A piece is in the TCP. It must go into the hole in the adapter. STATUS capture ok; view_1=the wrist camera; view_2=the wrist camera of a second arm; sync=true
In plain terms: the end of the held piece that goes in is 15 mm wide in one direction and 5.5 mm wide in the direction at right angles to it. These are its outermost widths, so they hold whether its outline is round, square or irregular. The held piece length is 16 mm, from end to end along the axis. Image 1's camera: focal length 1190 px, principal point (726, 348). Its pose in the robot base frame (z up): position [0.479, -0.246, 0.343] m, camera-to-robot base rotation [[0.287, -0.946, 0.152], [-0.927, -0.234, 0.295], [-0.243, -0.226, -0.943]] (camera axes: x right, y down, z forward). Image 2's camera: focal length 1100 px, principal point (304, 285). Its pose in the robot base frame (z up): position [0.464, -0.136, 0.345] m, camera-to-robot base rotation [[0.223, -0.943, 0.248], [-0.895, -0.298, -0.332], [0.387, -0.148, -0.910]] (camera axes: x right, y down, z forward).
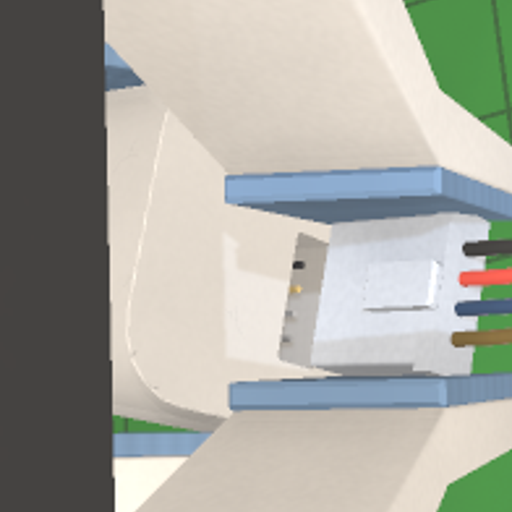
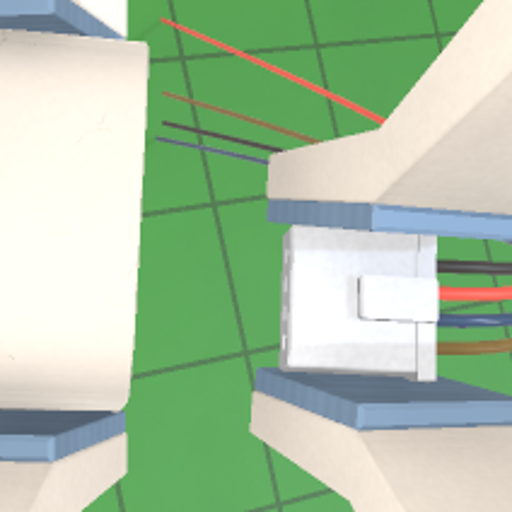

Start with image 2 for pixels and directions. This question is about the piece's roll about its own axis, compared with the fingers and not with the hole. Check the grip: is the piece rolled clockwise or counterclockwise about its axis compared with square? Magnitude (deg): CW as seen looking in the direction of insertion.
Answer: clockwise, 14°
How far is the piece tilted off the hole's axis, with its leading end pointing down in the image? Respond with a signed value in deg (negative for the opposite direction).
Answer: 0
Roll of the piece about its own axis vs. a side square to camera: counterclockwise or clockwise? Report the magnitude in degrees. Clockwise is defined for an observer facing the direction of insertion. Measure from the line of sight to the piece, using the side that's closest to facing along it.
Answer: clockwise, 9°
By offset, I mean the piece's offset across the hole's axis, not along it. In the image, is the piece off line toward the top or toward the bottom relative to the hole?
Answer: Toward the bottom
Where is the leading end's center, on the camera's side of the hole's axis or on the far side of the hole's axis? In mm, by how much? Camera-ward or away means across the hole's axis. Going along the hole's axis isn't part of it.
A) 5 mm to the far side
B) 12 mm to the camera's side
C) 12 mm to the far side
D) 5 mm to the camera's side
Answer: B
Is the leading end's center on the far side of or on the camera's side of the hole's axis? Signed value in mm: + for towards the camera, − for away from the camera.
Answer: 12
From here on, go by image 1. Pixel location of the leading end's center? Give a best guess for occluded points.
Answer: (338, 299)
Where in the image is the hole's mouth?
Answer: (306, 301)
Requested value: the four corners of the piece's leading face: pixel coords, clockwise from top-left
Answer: (330, 221), (367, 238), (346, 377), (307, 366)
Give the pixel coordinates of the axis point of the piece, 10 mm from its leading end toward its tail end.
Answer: (415, 296)
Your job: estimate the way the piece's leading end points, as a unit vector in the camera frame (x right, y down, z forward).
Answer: [-0.90, 0.02, 0.43]
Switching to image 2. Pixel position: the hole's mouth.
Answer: (128, 274)
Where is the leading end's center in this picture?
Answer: (285, 298)
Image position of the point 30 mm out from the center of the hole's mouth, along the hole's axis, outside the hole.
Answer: (386, 290)
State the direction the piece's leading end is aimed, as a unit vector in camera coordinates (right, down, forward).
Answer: [-0.98, -0.06, -0.20]
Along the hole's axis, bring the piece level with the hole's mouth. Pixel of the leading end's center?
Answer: (131, 289)
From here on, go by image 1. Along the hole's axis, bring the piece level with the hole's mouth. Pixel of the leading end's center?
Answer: (226, 305)
